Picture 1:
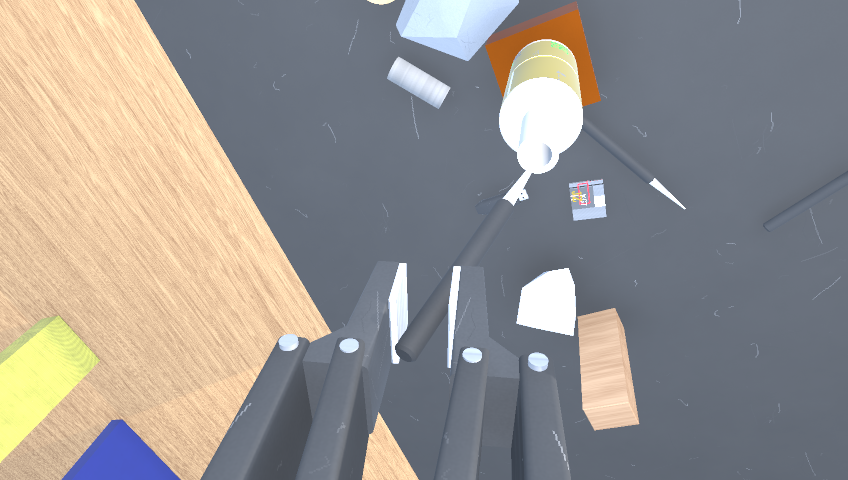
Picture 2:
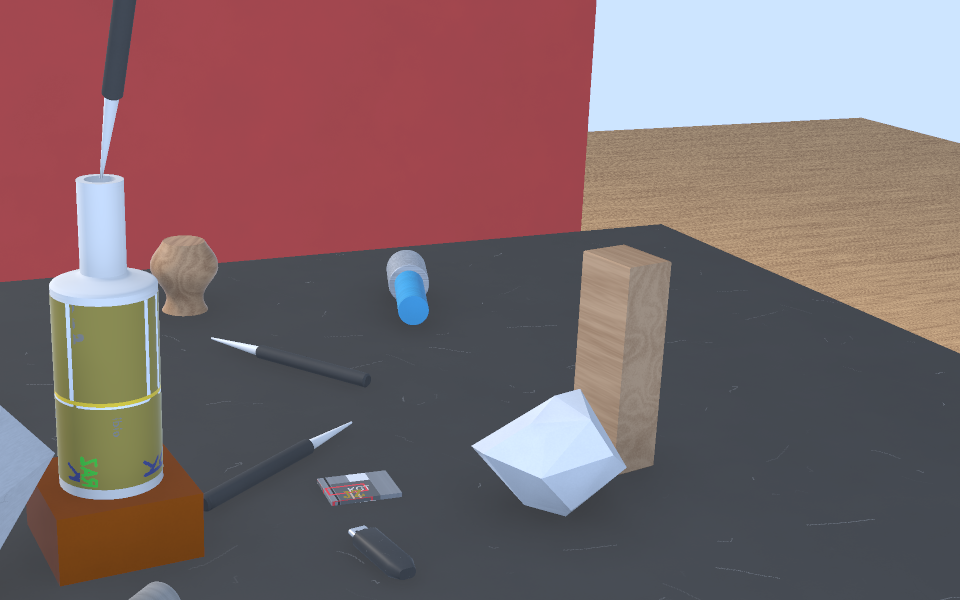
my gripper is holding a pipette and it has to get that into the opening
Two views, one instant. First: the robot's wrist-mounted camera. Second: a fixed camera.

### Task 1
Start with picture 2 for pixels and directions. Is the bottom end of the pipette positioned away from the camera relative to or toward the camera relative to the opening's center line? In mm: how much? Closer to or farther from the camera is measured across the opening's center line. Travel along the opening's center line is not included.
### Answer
0.5 mm away

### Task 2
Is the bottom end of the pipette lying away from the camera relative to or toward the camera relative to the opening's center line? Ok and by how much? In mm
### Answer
0.5 mm away

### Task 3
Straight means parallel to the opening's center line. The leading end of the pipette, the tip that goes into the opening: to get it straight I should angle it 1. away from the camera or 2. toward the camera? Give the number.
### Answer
2

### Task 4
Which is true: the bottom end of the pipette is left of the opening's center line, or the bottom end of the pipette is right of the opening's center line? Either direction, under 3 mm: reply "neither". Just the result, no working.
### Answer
neither

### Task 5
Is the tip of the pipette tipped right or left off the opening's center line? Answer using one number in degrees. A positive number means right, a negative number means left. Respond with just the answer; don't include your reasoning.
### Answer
-8
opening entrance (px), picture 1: (537, 155)
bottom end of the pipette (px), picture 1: (539, 156)
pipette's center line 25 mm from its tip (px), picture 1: (515, 190)
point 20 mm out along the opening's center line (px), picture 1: (536, 176)
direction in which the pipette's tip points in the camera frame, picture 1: [0.50, -0.64, 0.59]
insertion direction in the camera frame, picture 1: [0.21, -0.55, 0.81]
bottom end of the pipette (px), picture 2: (101, 177)
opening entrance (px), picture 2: (99, 179)
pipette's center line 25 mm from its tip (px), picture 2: (108, 119)
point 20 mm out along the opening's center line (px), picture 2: (97, 125)
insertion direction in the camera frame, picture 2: [-0.04, 0.95, 0.30]
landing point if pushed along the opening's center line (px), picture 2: (101, 178)
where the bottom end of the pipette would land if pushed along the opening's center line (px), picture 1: (539, 156)

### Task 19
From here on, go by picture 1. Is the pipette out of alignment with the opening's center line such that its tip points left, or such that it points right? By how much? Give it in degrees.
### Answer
19° right

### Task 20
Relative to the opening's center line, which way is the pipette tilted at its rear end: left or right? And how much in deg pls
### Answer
19° left

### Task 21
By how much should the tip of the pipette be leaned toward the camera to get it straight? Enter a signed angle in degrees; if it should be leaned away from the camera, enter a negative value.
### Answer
-10°
